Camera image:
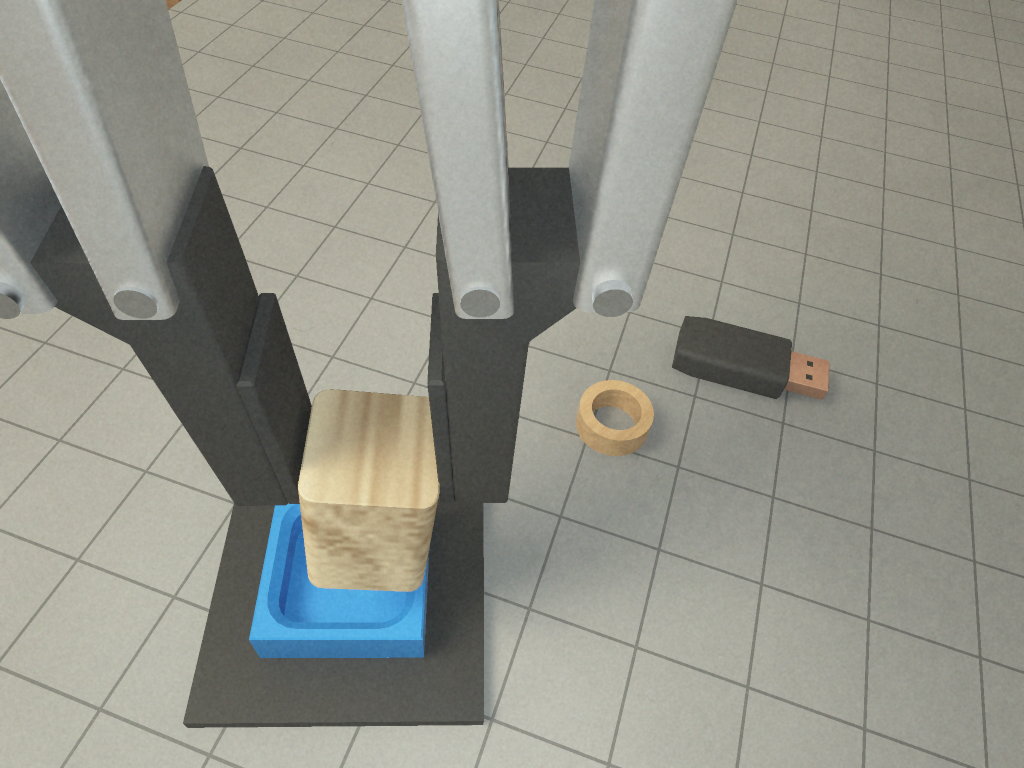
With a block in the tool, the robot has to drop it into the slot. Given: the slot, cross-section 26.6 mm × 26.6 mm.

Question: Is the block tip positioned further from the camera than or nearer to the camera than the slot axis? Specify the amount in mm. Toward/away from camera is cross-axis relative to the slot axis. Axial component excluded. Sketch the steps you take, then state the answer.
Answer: Leading end at (370, 537), slot at (346, 559)
Gap along the axis ≈ 13.3 mm
Pushed straight in, it lands at (375, 565)
Its miss has a component of 13.7 px nearer to the camera
Scale that way ≈ 4.23 px/mm
Offset = 13.7 / 4.23 = 3.2 mm
So: nearer, 3.2 mm

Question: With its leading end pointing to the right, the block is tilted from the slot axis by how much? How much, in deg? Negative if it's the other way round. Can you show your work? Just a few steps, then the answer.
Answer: Leading end at (370, 537)
30 mm back along its center line: (373, 459)
If it were straight, that would be at (355, 458)
The difference has a component of 17.2 px to the right
At about 5.97 px/mm, that's 17.2 / 5.97 = 2.9 mm
Its tail end leans asin(2.9 / 30) = 6° that way, so its leading end points to the left
So: -6

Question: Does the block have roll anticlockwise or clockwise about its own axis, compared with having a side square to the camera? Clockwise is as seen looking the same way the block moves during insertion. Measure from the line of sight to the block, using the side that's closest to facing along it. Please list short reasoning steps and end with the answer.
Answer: Across its leading end, its midline runs from (314, 534) to (425, 540)
Square to the camera, that would run from (313, 537) to (425, 537)
So it's rolled about 3° clockwise
So: clockwise
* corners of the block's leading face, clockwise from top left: (321, 486), (428, 492), (422, 592), (305, 588)
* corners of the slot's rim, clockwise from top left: (293, 504), (411, 505), (403, 619), (273, 619)
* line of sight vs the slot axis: 26°
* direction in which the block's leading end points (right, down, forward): [-0.17, 0.61, 0.78]
